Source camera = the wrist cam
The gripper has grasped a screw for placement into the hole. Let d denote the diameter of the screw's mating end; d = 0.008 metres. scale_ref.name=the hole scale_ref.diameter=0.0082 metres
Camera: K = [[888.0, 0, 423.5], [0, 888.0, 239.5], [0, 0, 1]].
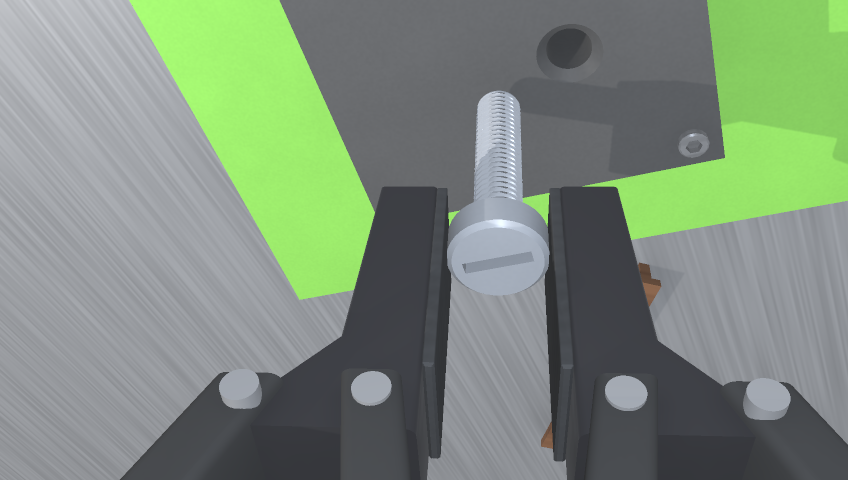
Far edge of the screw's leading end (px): [499, 125]
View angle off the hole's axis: 30°
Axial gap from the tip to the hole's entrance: 5.8 mm
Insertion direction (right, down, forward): [0.07, -0.67, 0.74]
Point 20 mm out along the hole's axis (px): [576, 117]
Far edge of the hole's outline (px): [570, 73]
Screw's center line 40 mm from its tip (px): [497, 258]
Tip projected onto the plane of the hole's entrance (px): [498, 90]
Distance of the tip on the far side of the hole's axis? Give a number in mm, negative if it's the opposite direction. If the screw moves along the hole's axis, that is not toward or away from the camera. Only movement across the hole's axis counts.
6.6
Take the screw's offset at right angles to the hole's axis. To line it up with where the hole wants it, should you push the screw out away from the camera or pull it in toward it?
Pull in
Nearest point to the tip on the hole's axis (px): [571, 71]
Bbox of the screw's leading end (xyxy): [477, 90, 519, 125]
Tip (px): [498, 108]
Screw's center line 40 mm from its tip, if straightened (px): [497, 259]
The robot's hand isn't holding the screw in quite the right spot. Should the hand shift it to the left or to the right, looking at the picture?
It should shift it to the right.
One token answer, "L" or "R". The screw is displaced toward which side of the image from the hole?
L
